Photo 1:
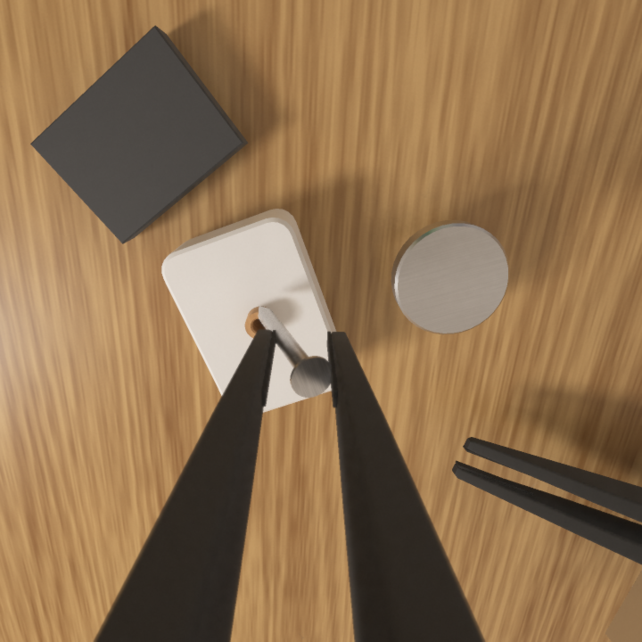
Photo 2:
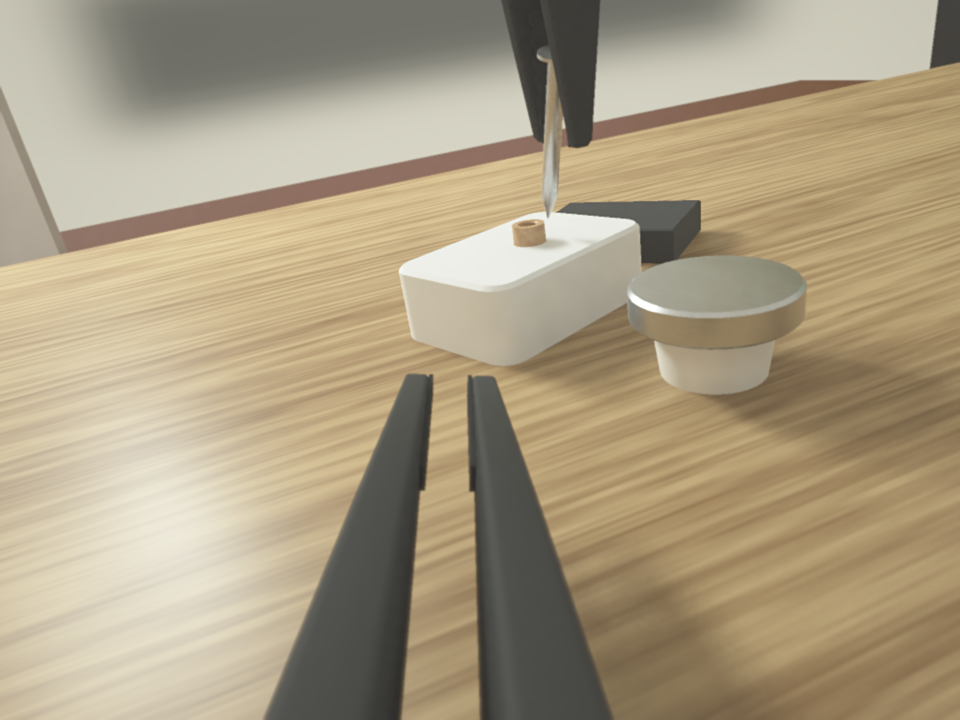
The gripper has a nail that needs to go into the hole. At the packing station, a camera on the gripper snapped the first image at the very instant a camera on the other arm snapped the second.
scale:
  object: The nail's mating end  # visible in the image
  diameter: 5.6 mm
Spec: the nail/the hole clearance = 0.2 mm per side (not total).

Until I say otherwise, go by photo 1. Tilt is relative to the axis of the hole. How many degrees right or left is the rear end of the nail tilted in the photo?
20° right.
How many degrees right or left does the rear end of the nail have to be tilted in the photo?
20° left.
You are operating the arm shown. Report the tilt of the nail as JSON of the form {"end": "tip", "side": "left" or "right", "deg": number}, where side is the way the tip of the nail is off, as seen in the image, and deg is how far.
{"end": "tip", "side": "left", "deg": 20}
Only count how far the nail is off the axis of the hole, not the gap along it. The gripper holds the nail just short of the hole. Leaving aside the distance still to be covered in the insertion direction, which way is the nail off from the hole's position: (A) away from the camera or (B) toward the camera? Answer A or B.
B
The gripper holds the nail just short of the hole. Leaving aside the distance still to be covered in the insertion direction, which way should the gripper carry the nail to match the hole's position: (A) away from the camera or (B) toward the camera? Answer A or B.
A
